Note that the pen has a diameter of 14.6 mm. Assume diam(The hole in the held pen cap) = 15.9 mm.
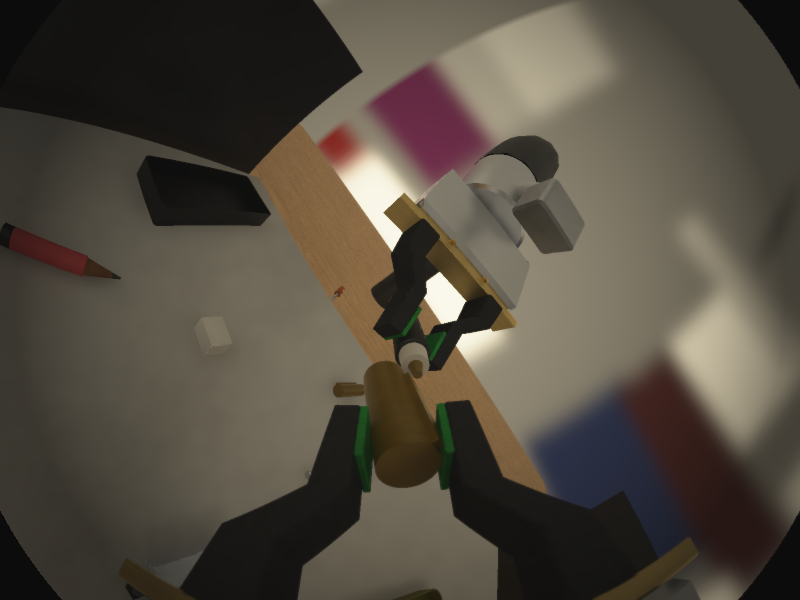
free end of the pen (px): (417, 374)
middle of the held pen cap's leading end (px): (384, 379)
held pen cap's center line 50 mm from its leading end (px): (405, 455)
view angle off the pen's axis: 33°
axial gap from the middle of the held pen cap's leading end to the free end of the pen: 1.4 mm
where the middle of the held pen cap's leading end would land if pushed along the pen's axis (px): (384, 377)
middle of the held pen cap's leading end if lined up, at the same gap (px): (418, 376)

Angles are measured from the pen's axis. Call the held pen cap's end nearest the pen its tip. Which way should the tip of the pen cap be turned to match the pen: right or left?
Right

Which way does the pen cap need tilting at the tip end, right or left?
Right

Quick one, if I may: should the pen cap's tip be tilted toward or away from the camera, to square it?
Toward

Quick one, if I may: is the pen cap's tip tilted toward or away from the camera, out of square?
Away
